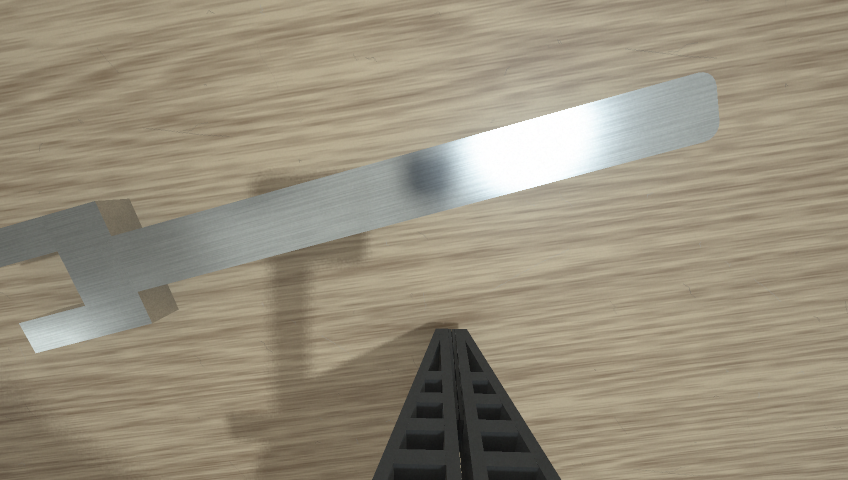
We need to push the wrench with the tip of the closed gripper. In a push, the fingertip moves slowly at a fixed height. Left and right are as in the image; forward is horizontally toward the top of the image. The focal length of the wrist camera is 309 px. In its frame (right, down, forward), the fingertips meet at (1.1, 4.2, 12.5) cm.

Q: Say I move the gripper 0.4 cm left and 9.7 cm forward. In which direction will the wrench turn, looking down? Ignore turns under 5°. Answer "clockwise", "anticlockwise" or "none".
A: anticlockwise

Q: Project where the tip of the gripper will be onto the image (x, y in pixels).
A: (442, 85)

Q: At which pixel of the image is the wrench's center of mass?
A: (307, 214)

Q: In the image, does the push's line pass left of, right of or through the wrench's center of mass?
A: Right of it
